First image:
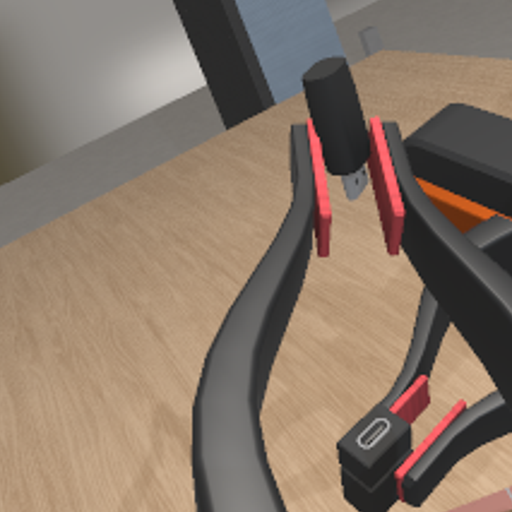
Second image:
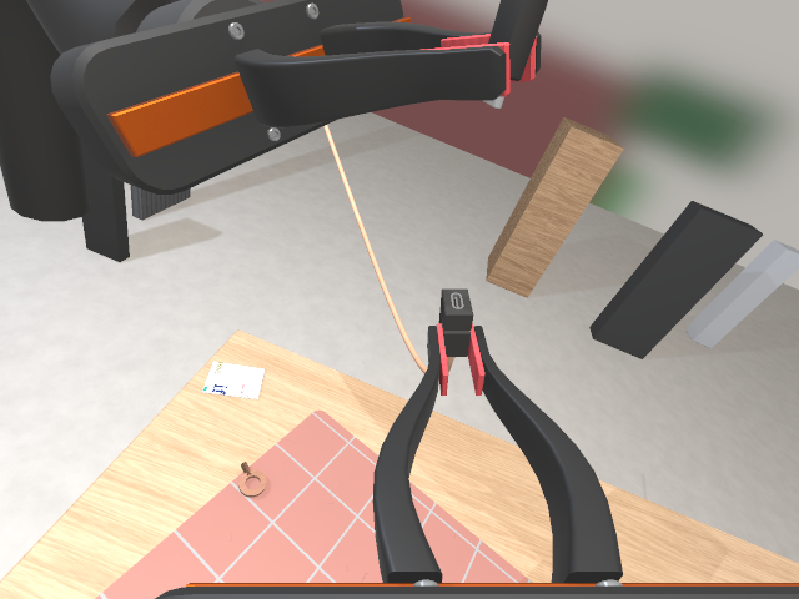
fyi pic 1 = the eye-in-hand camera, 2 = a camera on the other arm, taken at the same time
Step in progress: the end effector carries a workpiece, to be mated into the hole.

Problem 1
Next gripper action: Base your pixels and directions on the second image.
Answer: Swing the workpiece's back end 12 degrees to the left and 3 degrees toward the viewer, pivoting on its tip. Turn it 19 degrees clockwise, as seen from its back end. Shift the workpiece 3.0 mm to the left and 4.3 mm away from the viewer. Then guide it straight in.
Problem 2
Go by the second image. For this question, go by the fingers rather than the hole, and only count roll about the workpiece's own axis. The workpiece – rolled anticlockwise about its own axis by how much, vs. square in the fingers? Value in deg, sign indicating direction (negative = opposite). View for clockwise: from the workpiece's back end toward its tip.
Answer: -32
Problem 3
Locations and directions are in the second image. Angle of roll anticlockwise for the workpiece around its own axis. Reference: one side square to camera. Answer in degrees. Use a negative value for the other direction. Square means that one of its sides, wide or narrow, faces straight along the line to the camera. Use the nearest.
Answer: 33
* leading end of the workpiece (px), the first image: (358, 190)
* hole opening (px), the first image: (373, 433)
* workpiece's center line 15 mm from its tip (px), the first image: (340, 127)
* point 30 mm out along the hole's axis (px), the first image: (365, 345)
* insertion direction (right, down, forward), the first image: [0.15, 0.87, 0.47]
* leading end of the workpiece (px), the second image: (490, 104)
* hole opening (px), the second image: (457, 300)
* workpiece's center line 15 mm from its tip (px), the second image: (511, 38)
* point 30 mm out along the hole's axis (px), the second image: (465, 230)
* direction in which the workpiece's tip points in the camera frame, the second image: [-0.21, 0.78, 0.59]
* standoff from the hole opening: 69.9 mm
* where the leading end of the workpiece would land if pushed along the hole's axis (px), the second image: (464, 308)
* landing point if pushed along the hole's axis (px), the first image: (379, 415)
